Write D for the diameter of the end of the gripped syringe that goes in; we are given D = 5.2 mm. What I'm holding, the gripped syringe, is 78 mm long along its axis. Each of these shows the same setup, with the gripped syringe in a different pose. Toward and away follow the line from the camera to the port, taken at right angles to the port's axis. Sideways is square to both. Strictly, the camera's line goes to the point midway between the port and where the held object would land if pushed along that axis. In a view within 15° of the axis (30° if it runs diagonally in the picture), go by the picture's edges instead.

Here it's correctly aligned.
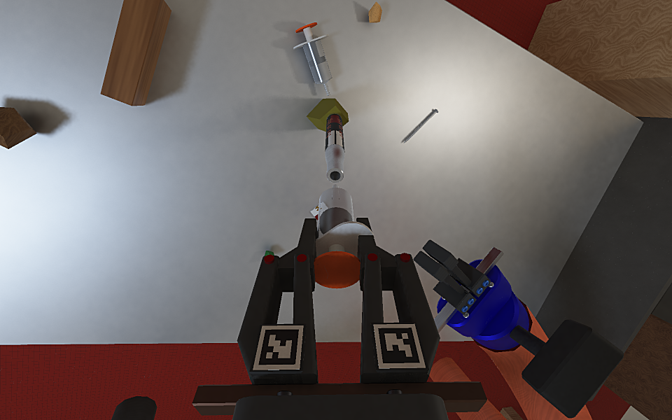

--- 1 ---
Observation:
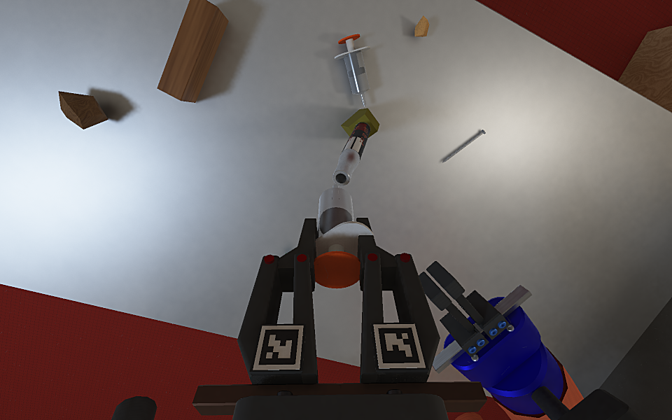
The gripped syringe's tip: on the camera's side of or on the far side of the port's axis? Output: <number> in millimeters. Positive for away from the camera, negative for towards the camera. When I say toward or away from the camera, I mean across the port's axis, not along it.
3.3

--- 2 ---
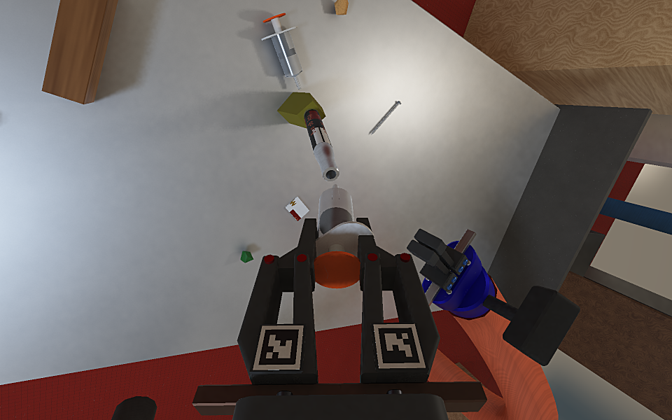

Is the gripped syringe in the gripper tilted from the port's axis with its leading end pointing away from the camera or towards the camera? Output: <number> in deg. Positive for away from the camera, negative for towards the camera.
6

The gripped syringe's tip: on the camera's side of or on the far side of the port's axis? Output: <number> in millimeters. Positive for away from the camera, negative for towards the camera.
-1.9

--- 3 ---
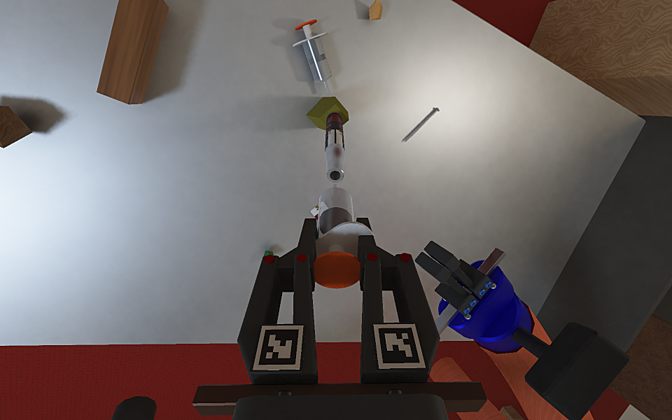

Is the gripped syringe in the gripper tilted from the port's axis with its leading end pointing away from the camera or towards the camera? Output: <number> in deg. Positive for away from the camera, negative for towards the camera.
0

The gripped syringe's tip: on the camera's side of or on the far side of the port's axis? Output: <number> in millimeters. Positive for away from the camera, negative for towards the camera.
1.8

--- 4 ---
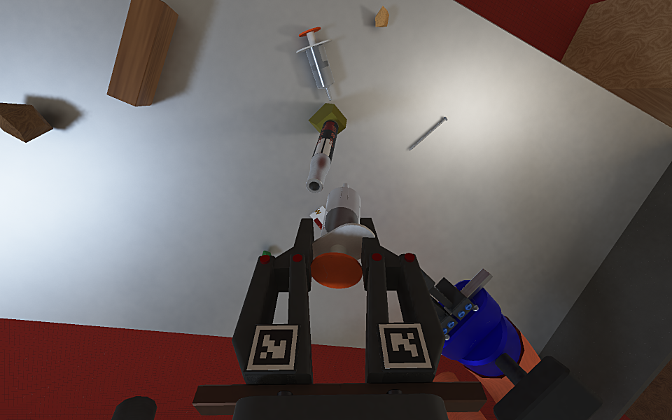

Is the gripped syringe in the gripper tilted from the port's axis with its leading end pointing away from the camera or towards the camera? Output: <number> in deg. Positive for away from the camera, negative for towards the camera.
-1

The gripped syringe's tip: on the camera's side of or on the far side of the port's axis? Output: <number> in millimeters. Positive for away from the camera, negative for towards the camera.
-10.6

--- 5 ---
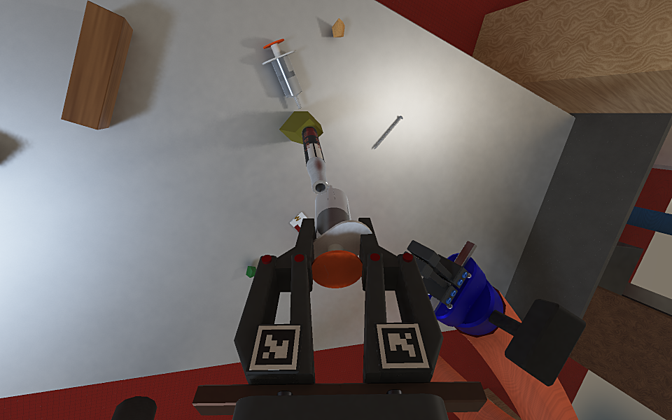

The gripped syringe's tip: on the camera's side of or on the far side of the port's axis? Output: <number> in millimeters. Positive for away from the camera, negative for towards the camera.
-9.8

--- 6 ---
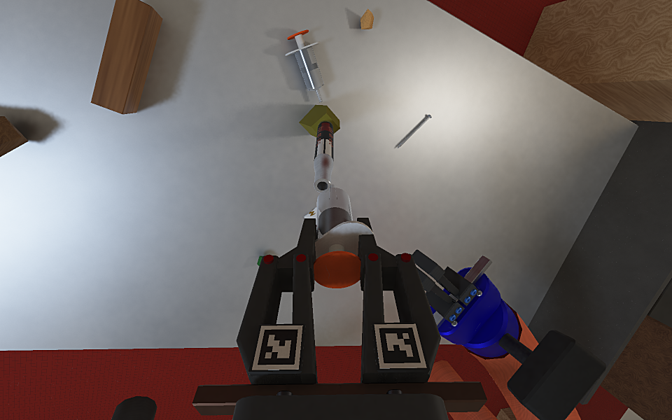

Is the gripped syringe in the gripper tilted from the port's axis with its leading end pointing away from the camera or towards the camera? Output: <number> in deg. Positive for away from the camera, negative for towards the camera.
0

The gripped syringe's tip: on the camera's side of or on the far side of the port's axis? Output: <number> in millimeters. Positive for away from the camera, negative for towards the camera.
-7.0

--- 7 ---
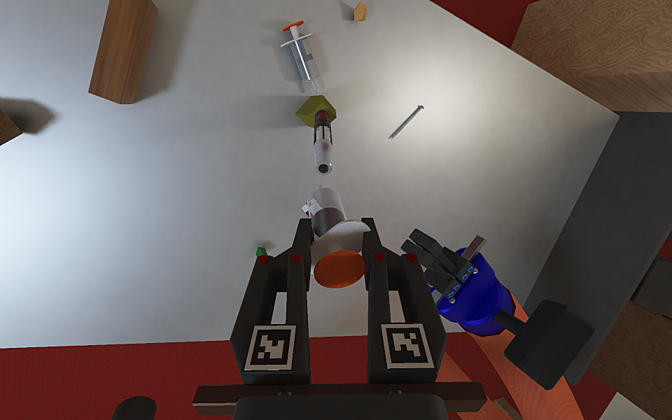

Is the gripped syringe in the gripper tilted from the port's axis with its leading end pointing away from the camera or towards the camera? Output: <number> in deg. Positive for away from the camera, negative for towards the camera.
0

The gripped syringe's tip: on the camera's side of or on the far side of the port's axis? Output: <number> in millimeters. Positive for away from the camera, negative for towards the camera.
0.8
